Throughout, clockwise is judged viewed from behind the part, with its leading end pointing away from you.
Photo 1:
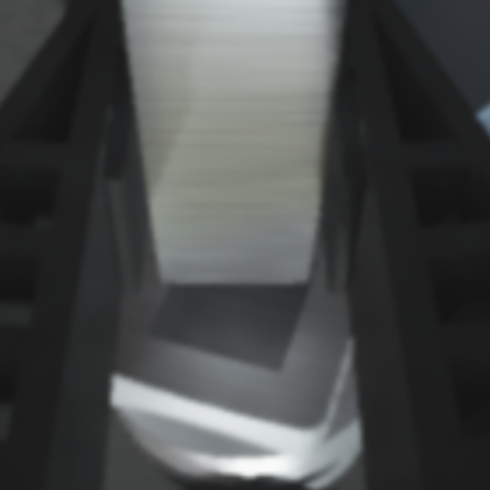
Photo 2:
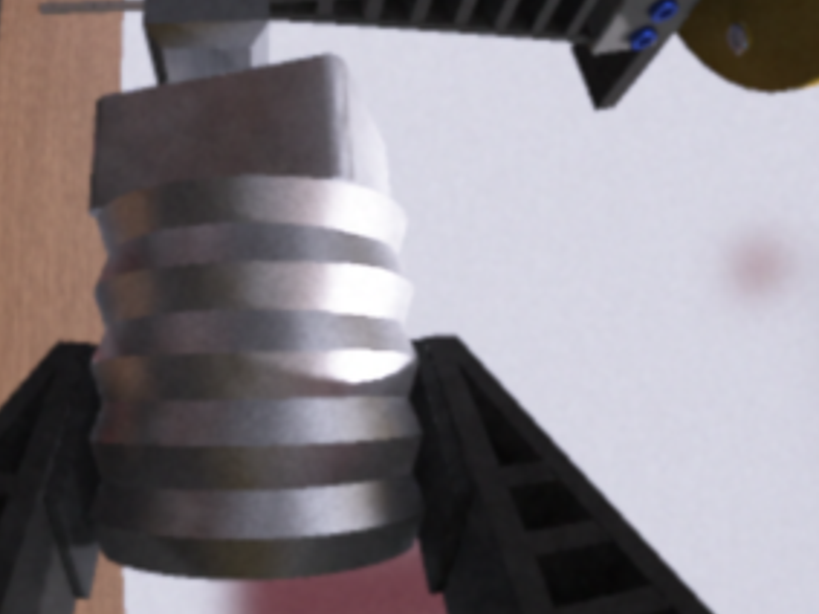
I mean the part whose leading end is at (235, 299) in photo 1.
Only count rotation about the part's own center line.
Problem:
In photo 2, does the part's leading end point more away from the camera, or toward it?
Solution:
Away

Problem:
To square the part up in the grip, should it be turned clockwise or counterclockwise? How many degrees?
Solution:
18 degrees clockwise
